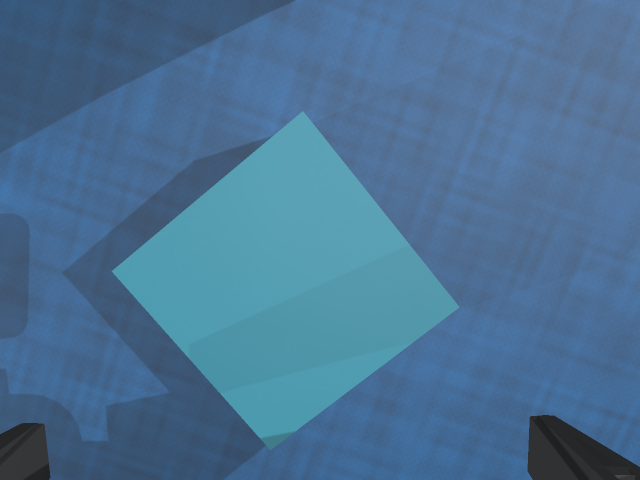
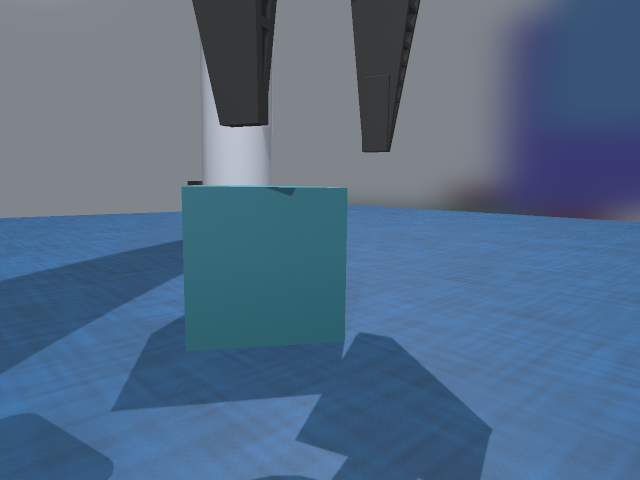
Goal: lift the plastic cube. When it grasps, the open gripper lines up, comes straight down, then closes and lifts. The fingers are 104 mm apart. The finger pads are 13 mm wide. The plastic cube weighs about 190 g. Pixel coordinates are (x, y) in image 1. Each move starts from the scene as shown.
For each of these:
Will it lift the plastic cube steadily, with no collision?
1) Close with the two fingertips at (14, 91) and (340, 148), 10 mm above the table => No
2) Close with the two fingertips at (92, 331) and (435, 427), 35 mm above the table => No
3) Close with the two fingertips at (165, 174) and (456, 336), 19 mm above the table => Yes
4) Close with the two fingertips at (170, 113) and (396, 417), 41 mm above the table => Yes
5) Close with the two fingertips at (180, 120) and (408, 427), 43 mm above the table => Yes
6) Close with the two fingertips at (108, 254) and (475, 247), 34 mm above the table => Yes
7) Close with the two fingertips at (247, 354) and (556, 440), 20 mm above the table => No
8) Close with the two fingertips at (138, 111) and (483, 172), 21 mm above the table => No
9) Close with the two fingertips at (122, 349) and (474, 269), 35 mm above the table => Yes
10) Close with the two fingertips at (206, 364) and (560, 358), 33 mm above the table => No
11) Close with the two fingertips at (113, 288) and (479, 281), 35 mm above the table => Yes
